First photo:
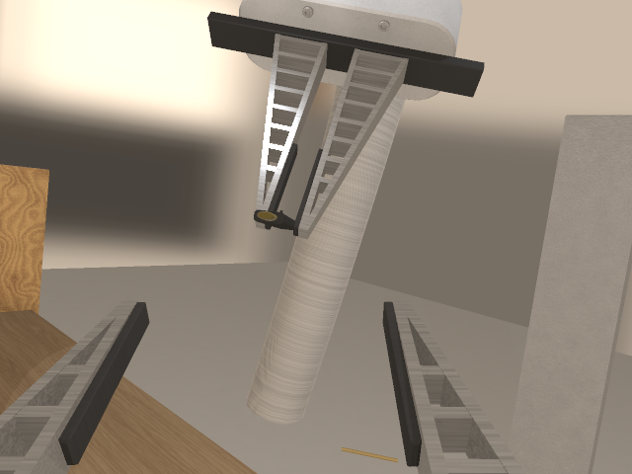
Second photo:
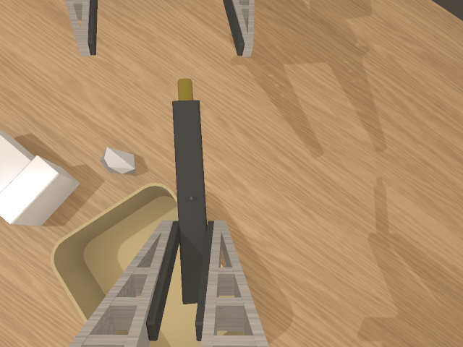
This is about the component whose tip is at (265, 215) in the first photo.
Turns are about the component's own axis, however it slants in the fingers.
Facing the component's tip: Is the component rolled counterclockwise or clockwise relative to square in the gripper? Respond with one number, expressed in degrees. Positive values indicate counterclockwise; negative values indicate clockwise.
7

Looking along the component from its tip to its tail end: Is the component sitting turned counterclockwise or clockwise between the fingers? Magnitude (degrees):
counterclockwise, 7°

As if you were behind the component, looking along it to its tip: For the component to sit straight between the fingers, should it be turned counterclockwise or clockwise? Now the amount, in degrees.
counterclockwise, 7°
